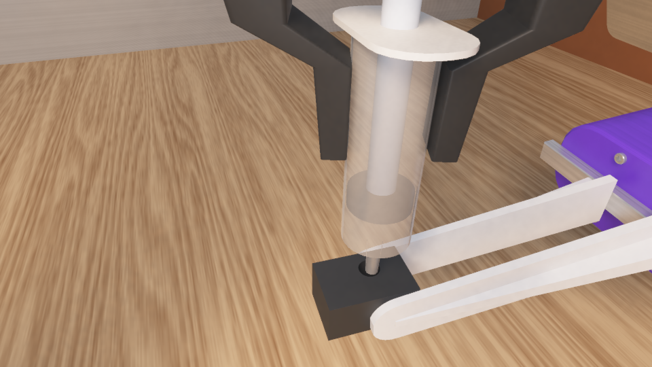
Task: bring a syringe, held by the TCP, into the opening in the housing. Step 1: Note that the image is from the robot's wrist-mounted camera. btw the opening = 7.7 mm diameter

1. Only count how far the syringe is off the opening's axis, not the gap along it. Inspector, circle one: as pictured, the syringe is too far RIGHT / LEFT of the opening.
Right
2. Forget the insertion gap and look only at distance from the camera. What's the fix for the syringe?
Move it away from the camera.
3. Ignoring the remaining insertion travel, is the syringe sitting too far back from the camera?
No.
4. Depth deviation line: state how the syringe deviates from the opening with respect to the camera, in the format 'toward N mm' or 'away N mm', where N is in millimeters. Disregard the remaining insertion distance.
toward 5.0 mm
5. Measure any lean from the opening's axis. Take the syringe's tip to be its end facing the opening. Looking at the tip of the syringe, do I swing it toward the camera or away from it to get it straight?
Away
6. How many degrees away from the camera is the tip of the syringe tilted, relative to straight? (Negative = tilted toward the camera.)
-3°
